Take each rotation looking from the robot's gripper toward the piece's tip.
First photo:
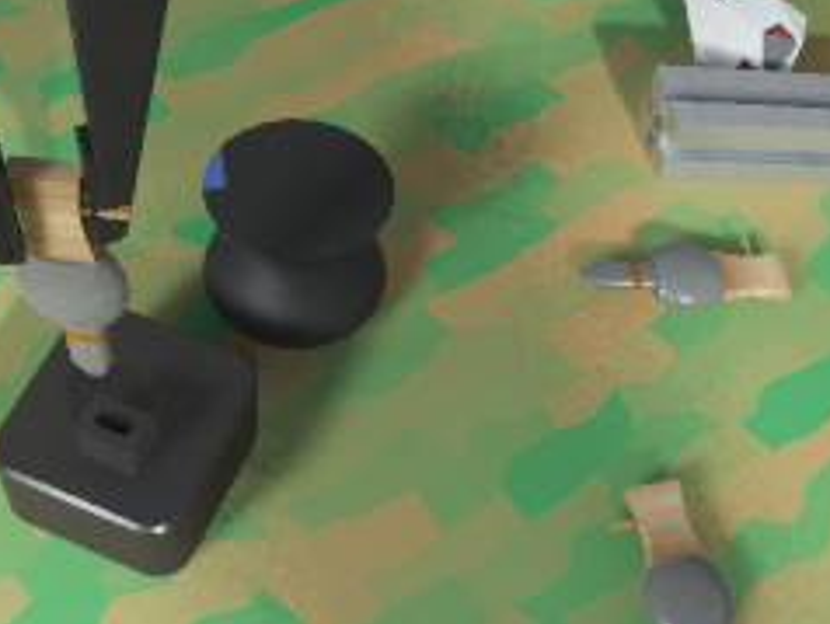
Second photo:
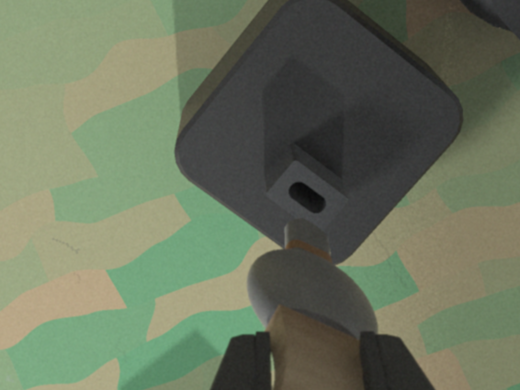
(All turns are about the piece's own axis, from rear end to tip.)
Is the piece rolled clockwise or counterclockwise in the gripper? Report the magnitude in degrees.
clockwise, 26°
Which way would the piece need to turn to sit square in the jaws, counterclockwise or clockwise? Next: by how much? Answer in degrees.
counterclockwise, 26°
